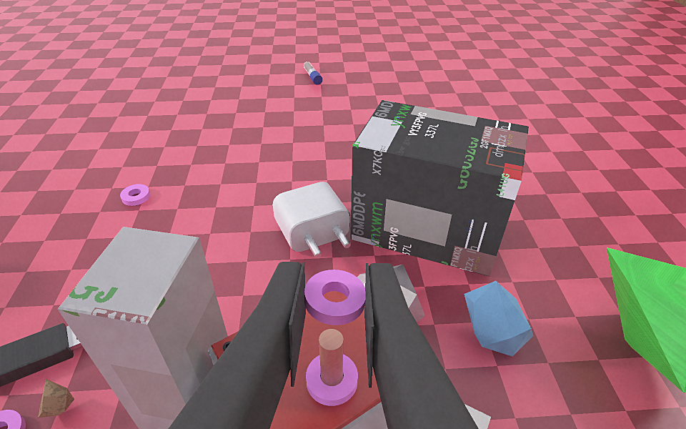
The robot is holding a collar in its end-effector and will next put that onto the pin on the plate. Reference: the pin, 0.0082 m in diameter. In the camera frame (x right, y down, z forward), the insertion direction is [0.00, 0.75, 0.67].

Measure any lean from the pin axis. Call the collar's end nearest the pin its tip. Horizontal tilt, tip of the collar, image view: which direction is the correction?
Right
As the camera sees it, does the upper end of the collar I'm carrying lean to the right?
Yes
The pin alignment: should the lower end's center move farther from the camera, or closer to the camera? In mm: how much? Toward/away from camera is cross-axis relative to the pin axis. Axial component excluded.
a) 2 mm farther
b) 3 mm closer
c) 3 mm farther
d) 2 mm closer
b
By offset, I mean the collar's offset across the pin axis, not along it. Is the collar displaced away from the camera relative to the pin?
Yes
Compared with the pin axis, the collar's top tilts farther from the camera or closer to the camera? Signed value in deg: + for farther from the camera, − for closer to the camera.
+4
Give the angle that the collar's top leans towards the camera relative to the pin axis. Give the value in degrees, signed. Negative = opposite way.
-4
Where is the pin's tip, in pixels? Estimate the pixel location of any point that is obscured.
[331, 339]
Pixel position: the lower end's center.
[334, 301]
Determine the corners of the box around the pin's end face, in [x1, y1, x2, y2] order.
[318, 328, 343, 350]
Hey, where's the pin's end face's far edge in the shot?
[330, 328]
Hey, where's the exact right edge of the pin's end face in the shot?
[343, 338]
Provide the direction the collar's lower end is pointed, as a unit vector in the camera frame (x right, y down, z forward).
[-0.07, 0.79, 0.61]
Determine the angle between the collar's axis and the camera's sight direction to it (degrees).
41 deg
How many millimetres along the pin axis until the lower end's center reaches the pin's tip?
16 mm
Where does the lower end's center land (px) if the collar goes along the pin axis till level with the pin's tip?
[335, 330]
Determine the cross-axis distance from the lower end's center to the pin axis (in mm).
4 mm
